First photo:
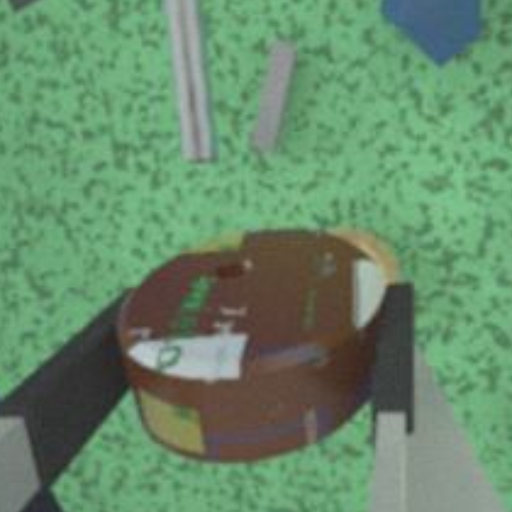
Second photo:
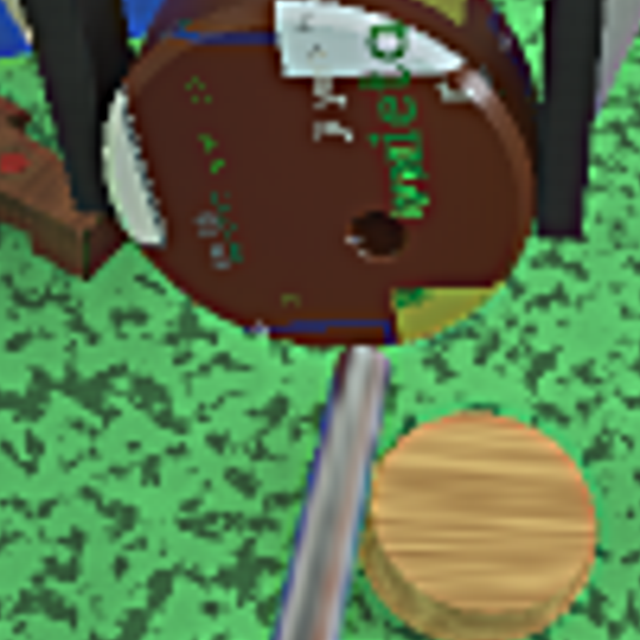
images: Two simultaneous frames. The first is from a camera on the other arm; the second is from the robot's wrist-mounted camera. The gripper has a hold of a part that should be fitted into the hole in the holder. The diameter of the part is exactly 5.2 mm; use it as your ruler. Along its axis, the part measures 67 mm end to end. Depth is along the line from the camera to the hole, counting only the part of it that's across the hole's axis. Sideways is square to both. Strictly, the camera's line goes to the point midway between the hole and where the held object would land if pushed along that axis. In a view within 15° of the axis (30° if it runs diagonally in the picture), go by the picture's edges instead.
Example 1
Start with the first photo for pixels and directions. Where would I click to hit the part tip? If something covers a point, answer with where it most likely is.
(202, 160)
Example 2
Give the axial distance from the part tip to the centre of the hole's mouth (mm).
21 mm
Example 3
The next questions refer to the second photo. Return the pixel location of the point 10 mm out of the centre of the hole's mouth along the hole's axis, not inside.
(366, 298)
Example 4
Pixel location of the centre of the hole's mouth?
(378, 236)
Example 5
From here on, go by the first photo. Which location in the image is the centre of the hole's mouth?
(231, 269)
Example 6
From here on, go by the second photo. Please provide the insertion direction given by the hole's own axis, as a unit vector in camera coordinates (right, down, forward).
[-0.02, -0.67, 0.74]
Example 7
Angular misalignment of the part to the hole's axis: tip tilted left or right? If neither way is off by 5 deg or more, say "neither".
neither
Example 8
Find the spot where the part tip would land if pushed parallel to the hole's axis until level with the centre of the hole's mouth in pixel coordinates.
(390, 220)
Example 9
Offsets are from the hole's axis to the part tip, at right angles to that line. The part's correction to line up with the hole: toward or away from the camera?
Away
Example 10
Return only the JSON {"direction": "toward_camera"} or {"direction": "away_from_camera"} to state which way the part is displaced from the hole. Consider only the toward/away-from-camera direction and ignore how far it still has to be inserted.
{"direction": "toward_camera"}
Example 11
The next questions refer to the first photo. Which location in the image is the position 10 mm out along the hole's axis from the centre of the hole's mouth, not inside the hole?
(224, 218)
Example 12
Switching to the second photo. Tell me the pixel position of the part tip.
(365, 361)
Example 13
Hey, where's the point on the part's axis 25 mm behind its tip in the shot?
(317, 585)
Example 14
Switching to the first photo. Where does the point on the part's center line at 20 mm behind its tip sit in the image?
(186, 30)
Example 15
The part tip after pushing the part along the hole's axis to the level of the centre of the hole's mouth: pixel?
(220, 276)
